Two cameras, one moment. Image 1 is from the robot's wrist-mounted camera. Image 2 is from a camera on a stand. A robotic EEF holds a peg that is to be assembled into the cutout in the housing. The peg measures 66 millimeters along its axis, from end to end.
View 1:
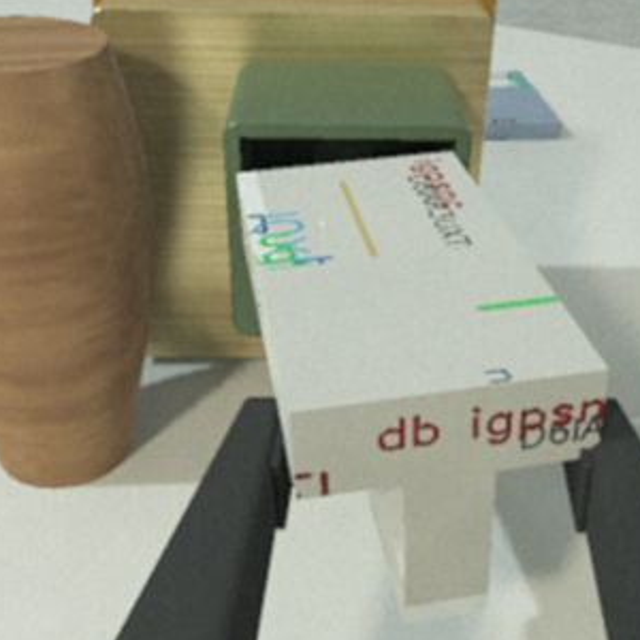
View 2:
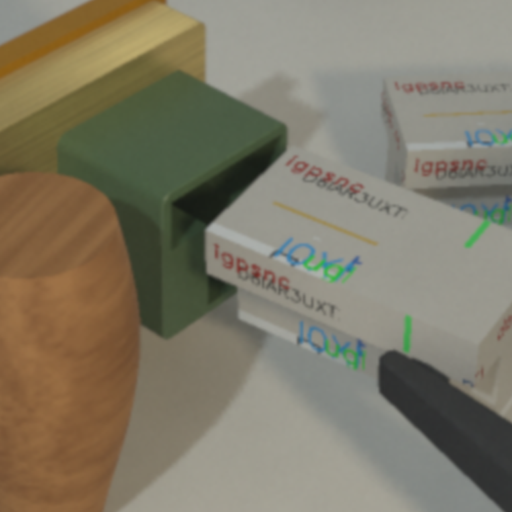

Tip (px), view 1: (350, 260)
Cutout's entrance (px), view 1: (346, 237)
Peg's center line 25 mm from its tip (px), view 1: (379, 334)
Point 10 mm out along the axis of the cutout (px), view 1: (347, 263)
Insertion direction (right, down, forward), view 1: [-0.03, -0.56, 0.83]
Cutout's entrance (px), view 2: (226, 232)
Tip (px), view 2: (250, 247)
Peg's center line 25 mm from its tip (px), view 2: (344, 286)
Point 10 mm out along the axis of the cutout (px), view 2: (258, 250)
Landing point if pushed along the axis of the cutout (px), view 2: (227, 234)
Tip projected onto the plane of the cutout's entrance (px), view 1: (349, 242)
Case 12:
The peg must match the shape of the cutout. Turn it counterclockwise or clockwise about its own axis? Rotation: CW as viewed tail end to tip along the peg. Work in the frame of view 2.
Clockwise
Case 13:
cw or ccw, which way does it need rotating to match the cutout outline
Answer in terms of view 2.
cw
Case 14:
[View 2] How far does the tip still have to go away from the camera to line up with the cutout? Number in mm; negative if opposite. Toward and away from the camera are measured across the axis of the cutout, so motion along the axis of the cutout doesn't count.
-1
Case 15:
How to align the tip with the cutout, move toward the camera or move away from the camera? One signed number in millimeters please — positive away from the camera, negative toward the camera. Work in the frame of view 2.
-1
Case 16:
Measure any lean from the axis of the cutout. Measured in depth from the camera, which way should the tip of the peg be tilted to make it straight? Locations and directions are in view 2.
Away from the camera
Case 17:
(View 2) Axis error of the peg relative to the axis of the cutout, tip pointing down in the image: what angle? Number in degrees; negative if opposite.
6
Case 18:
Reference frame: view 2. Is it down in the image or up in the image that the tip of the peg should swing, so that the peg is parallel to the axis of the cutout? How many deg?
6° up
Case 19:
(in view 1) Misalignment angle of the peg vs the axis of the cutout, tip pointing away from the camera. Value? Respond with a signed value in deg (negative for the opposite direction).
-1
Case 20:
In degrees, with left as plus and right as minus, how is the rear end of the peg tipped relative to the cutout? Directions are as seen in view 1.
-9°
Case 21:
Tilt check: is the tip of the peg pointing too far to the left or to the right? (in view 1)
left
